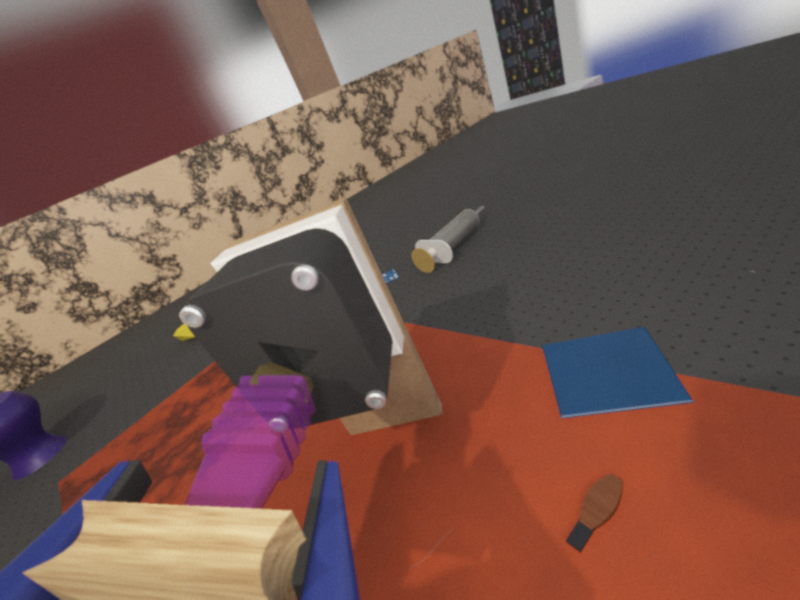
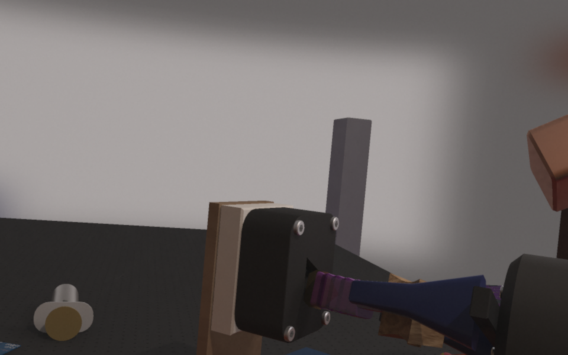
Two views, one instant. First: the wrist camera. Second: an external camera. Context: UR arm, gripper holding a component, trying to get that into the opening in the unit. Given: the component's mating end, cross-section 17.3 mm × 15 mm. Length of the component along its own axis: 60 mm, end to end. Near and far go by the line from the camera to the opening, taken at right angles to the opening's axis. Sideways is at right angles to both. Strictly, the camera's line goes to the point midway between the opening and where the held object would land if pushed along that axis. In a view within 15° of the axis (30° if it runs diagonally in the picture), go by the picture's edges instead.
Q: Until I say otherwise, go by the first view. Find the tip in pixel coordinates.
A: (287, 377)
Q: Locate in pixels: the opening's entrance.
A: (288, 359)
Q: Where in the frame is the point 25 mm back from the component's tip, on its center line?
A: (253, 444)
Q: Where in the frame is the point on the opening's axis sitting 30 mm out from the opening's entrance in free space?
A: (252, 440)
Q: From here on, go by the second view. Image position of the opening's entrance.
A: (310, 275)
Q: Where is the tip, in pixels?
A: (309, 287)
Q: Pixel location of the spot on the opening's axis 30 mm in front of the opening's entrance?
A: (368, 287)
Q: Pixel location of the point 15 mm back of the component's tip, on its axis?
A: (337, 294)
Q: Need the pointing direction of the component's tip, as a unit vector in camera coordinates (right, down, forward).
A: [-0.83, -0.09, 0.56]
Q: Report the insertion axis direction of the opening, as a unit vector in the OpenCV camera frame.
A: [-0.86, -0.09, 0.50]
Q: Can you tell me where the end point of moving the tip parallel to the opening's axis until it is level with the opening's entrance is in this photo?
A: (306, 287)
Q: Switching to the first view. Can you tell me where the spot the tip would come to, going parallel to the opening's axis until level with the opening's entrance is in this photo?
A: (289, 373)
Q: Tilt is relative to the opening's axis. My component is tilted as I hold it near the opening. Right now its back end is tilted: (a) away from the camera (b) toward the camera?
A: a
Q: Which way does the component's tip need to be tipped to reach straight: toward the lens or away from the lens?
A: Away from the lens, by 2.7°.
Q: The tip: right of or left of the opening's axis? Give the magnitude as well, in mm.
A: 1.9 mm right
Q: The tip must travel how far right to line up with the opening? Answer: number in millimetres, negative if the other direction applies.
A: -1.9
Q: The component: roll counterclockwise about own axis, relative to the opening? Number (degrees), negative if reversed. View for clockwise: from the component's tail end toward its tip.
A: -15.0
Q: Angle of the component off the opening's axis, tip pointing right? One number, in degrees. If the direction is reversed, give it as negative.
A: +2.5
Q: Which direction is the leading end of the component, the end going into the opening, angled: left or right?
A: right
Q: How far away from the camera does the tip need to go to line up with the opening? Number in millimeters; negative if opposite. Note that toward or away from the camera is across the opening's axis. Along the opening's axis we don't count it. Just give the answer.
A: -5.5
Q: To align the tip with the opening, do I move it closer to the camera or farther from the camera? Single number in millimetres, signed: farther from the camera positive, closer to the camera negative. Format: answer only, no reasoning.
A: -5.5
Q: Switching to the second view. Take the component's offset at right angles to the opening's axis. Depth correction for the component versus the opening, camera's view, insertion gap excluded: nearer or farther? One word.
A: farther
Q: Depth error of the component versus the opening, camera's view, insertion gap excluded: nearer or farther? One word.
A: nearer
